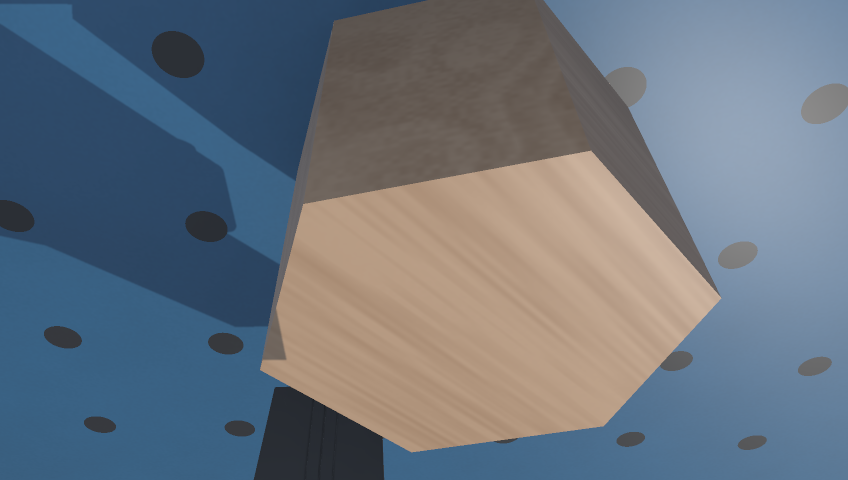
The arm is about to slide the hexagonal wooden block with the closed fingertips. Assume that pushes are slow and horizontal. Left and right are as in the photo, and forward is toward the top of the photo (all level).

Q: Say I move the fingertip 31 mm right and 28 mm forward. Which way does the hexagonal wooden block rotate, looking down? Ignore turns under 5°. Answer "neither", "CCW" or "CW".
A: CCW

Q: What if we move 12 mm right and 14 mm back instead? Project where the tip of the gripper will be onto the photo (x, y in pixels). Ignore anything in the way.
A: (396, 440)
